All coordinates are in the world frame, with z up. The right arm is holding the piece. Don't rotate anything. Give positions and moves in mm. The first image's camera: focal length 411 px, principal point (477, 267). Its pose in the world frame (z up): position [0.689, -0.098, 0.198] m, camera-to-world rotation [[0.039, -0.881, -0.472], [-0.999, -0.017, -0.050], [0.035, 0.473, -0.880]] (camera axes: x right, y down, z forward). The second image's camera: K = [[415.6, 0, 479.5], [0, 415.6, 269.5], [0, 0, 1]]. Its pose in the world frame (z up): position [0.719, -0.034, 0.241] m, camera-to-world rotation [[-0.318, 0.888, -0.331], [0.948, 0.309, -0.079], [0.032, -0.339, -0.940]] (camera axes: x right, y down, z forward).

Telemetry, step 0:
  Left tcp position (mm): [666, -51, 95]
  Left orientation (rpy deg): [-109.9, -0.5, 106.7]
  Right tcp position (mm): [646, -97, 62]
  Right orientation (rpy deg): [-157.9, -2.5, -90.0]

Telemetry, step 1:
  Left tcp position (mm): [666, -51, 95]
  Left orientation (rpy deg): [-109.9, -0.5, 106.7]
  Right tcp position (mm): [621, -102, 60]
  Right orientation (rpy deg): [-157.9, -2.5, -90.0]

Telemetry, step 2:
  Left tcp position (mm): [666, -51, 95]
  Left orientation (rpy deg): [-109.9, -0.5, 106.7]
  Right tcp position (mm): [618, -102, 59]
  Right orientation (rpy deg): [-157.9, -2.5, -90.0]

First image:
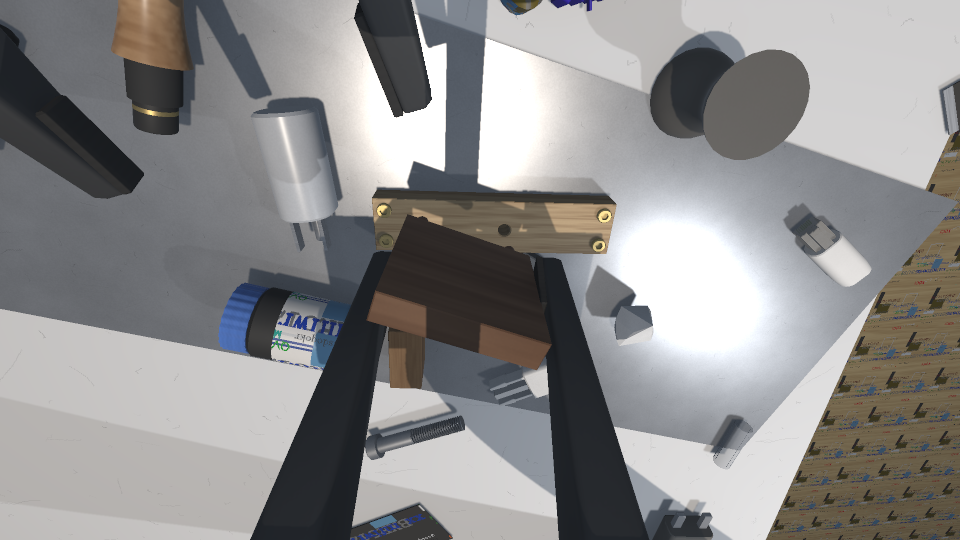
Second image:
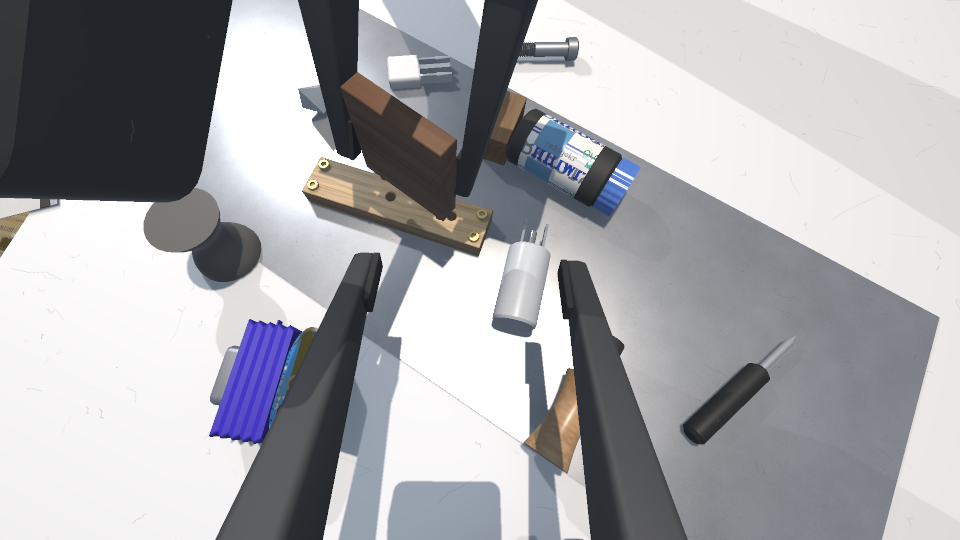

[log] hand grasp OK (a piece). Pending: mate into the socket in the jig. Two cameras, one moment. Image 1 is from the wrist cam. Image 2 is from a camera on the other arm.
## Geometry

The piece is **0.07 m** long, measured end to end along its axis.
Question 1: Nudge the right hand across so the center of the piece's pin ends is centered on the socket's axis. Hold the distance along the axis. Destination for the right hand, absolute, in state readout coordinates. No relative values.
[613, -101, 59]
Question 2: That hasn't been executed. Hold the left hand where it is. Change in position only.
[0, 0, 0]
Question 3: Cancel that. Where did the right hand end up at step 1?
[621, -102, 60]
